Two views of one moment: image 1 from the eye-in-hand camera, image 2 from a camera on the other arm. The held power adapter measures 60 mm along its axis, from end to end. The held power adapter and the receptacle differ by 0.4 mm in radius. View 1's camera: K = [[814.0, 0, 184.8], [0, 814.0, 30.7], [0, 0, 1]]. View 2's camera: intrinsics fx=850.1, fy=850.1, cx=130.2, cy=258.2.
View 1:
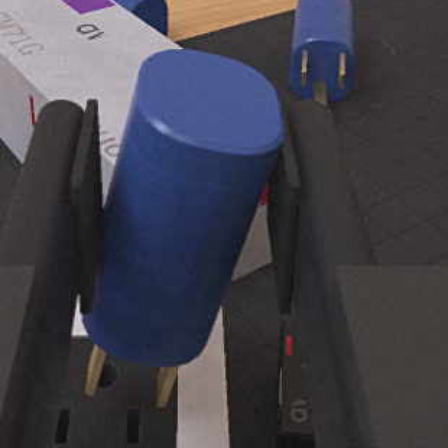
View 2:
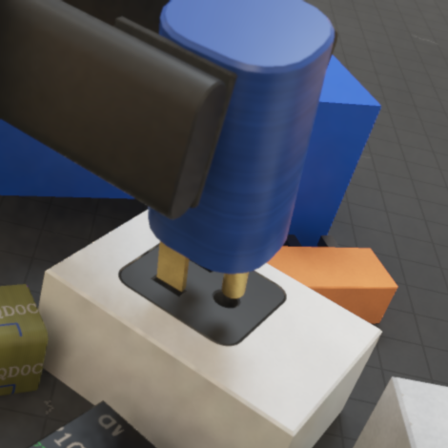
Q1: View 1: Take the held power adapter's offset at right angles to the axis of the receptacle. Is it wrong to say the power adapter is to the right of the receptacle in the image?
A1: No

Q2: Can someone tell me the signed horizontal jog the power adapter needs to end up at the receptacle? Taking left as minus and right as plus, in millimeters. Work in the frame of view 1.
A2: -5 mm

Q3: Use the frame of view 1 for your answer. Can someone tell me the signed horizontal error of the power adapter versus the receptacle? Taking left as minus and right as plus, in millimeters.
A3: +5 mm

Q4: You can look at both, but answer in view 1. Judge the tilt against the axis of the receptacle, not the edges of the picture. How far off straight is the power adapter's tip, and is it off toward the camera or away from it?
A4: 3°, away from the camera

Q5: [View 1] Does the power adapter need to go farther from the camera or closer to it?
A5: Closer to the camera, by 2 mm.

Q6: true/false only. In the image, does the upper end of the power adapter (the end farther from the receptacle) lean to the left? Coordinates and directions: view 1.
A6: false

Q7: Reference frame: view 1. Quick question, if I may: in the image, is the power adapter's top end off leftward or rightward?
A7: It is off 14° rightward.

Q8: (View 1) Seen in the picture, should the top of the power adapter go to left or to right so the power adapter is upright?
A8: left
